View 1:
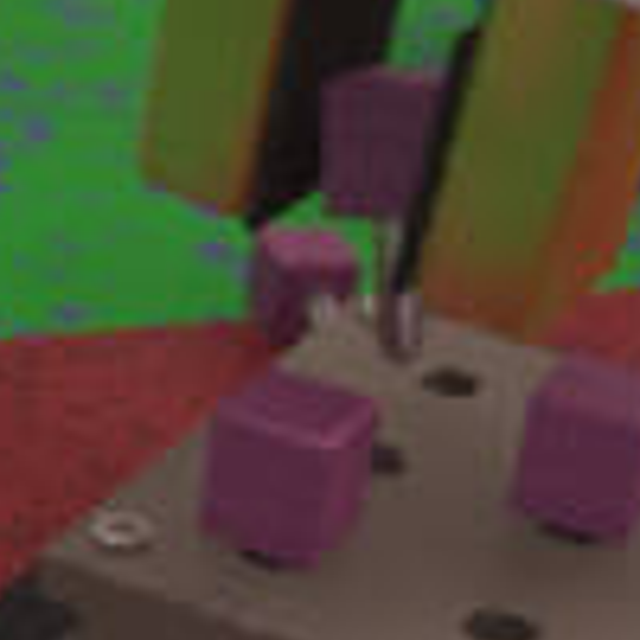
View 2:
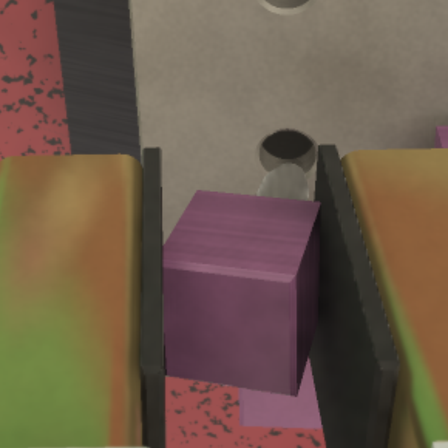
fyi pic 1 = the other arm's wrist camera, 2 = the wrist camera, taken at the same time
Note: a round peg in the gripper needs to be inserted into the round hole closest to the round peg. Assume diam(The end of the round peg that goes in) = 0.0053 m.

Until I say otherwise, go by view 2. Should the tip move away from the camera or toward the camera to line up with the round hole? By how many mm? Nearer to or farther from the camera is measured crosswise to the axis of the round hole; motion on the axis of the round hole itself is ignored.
Away, 3.6 mm
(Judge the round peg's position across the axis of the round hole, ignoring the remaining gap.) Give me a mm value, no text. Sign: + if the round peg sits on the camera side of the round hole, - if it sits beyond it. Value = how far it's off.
3.6
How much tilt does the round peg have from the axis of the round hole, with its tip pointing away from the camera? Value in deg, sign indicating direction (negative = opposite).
6
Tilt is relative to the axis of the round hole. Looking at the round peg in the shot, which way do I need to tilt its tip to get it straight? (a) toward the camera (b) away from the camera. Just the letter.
a
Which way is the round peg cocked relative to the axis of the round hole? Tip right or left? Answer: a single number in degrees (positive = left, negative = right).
-11
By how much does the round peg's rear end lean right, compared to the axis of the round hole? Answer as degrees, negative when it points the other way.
-11
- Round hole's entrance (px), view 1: [370, 457]
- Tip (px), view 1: [399, 359]
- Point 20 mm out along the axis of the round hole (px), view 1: [398, 282]
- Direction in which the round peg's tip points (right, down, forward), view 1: [0.03, 0.94, 0.33]
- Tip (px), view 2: [290, 177]
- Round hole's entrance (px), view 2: [287, 157]
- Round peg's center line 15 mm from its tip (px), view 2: [261, 245]
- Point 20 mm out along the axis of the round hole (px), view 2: [289, 258]
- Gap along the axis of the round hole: 10.1 mm
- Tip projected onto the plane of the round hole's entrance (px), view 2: [289, 131]
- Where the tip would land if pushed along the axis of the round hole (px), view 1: [385, 445]
